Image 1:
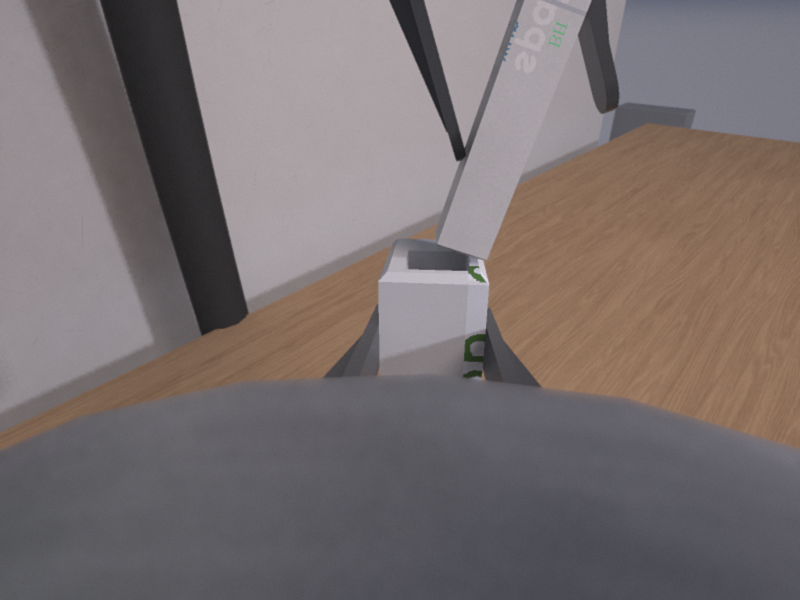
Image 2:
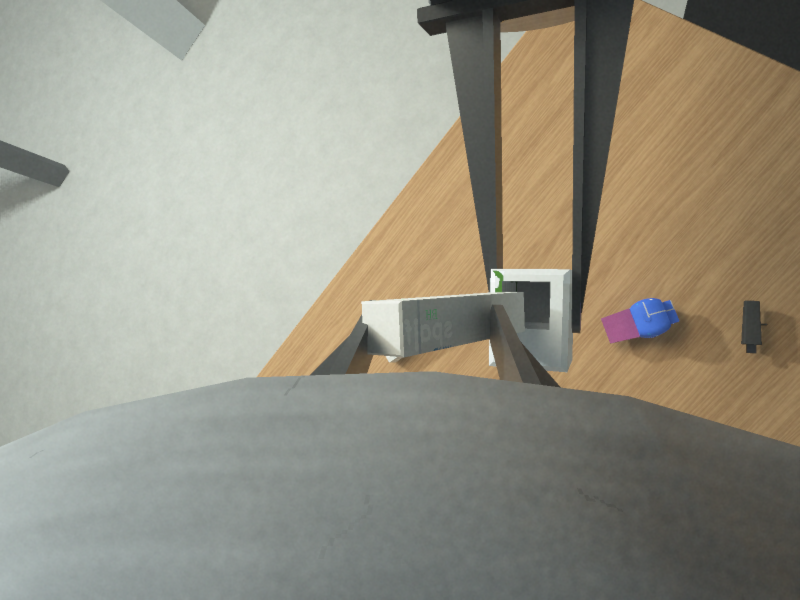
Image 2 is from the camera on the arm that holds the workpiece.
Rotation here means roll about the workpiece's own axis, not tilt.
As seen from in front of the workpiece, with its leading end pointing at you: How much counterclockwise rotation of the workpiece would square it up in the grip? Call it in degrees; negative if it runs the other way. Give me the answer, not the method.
5

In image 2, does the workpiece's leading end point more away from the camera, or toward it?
Away

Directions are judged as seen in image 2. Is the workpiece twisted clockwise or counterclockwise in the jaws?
Counterclockwise
